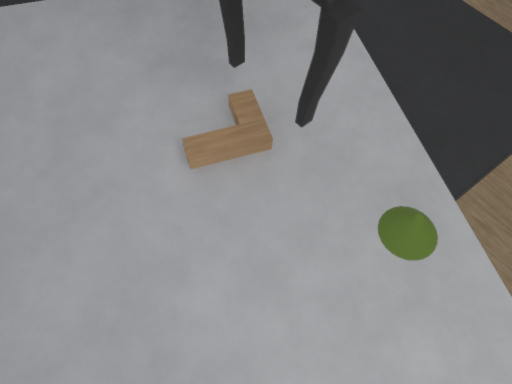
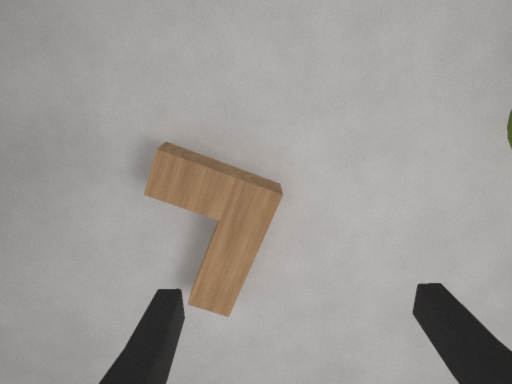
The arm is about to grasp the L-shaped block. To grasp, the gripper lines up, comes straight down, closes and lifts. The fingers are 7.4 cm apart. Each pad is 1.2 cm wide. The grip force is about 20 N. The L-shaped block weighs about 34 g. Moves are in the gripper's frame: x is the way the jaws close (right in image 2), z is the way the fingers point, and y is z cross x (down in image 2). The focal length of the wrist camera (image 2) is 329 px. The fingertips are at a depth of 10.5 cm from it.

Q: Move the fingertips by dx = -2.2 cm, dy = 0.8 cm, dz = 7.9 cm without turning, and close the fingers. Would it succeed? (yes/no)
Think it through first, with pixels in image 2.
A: Open fingertips: (173, 221) and (307, 218)
Their height above the table: 0.9 cm
Way in: clear.
The fingers overlap it by 0.8 cm from their tips.
Width at the pads: 3.3 cm
Once gripped, the pads press on it about 20° from head-on.
Weight: about 34 g
Center of mass: (220, 225), 1.1 cm horizontally from the middle of where it's gripped
The pads can hold that.
Answer: yes

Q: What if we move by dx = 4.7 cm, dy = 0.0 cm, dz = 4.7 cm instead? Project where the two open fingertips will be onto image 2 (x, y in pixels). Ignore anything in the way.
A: (307, 232) and (471, 229)
